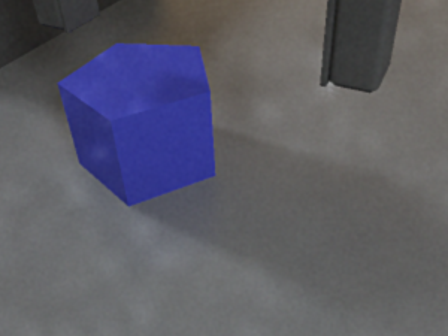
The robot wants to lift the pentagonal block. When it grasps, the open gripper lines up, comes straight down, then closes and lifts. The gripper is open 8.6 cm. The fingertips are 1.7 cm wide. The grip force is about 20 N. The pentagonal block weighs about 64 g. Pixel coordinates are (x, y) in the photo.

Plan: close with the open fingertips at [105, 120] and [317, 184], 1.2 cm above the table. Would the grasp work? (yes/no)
no
